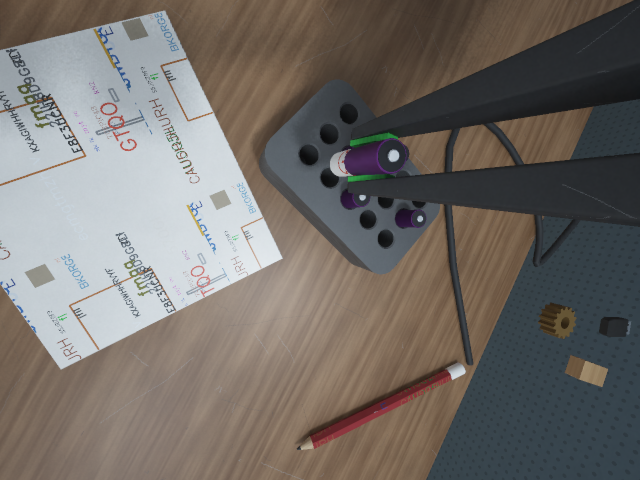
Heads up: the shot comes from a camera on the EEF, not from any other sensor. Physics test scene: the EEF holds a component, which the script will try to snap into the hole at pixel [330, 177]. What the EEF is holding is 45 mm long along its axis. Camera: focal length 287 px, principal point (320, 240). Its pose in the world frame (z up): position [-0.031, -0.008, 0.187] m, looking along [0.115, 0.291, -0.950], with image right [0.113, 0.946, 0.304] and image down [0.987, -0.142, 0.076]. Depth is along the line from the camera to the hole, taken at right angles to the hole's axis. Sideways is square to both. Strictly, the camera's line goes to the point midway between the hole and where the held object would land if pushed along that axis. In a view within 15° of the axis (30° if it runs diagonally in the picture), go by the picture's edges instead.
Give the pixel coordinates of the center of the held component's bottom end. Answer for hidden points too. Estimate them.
(340, 164)

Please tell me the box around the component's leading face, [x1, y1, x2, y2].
[330, 152, 351, 176]

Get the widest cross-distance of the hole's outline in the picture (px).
20 px

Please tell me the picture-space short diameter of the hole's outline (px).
18 px

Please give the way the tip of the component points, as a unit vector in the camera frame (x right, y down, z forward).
[-0.29, -0.19, 0.94]

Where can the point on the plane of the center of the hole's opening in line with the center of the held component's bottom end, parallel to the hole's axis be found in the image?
(318, 175)

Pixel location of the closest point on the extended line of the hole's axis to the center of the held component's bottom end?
(355, 167)

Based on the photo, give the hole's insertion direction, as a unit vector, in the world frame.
[0.00, 0.00, -1.00]

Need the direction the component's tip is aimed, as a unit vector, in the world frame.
[-0.11, 0.03, -0.99]

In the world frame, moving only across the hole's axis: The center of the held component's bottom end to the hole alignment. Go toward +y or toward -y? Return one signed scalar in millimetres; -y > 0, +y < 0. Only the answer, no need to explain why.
-7.1

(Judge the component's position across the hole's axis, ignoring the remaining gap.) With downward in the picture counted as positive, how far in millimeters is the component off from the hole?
-3.8 mm

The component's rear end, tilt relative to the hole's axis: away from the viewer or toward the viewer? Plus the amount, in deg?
Toward, 3°

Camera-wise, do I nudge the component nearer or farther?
farther

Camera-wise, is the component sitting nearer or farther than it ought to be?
nearer

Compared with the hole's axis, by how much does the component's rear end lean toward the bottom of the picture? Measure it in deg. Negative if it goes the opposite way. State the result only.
+6
